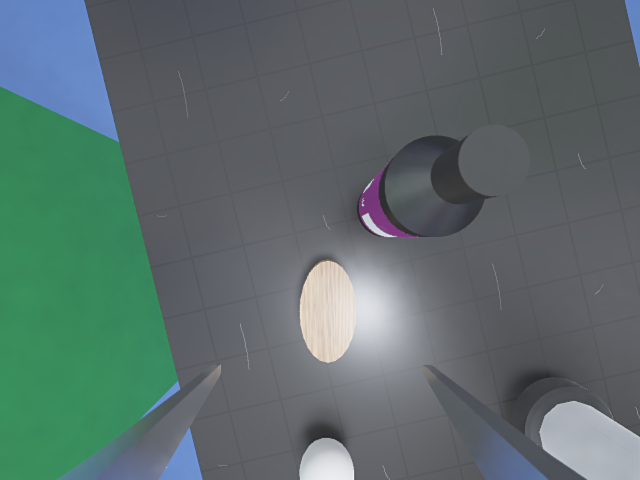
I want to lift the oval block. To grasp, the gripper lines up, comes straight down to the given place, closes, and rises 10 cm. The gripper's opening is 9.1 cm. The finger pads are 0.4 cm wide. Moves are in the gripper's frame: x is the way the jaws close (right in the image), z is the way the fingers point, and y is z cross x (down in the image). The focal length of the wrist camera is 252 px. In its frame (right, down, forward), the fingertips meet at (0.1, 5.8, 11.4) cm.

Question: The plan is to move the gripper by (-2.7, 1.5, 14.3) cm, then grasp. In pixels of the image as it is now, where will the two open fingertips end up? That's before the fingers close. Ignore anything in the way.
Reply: (251, 309) and (340, 309)

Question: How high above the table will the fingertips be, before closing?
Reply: 1.2 cm

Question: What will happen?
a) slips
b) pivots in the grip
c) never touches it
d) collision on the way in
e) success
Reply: d

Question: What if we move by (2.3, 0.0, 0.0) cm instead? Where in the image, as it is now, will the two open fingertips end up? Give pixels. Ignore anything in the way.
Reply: (272, 368) and (474, 369)

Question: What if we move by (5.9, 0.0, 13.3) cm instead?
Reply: (335, 297) and (428, 297)
